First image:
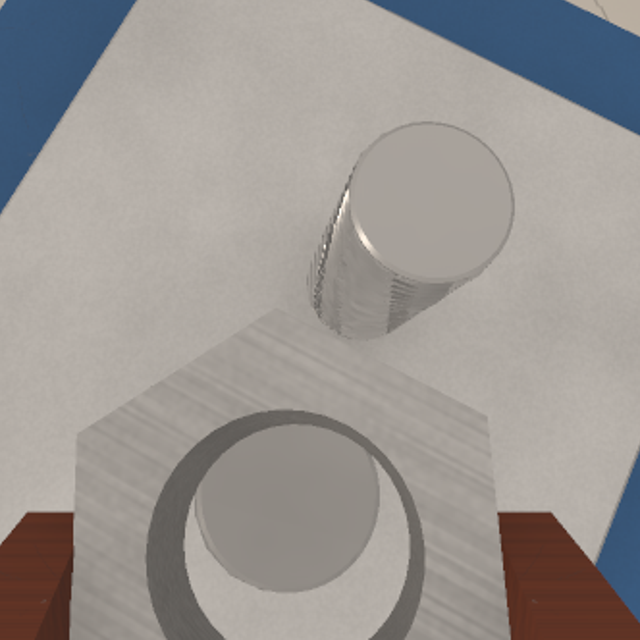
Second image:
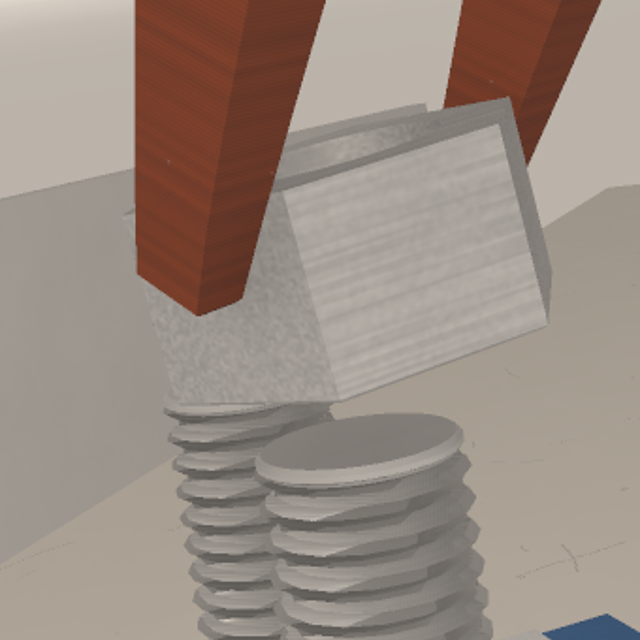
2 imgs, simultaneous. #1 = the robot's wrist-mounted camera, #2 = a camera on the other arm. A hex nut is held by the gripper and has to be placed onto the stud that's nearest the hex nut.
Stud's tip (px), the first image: (288, 493)
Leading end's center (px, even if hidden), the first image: (296, 540)
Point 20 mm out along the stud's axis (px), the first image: (303, 507)
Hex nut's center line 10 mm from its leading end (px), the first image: (289, 547)
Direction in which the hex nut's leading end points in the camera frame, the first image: [0.06, 0.32, 0.95]
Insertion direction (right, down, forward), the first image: [-0.06, 0.27, 0.96]
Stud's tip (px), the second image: (358, 439)
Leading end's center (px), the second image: (374, 337)
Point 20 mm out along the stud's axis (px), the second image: (326, 223)
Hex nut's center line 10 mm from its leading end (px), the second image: (345, 230)
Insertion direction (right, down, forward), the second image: [0.14, 0.98, 0.12]
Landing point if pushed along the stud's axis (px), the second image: (388, 442)
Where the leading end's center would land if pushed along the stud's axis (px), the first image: (290, 530)

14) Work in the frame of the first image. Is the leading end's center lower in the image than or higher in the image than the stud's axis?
Lower

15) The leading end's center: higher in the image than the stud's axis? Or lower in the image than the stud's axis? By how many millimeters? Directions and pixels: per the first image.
3.6 mm lower

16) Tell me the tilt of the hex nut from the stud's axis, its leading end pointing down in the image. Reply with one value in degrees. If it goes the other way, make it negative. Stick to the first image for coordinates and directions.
3

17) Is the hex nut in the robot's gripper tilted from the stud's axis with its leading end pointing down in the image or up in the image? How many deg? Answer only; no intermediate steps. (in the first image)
3° down

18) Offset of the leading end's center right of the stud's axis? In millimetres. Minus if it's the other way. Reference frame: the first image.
0.1

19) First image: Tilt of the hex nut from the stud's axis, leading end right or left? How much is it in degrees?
7° right

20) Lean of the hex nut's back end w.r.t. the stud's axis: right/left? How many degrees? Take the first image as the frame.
7° left

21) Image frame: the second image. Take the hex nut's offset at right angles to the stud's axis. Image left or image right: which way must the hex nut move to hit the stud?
Image left

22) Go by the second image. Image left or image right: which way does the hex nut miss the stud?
Image right
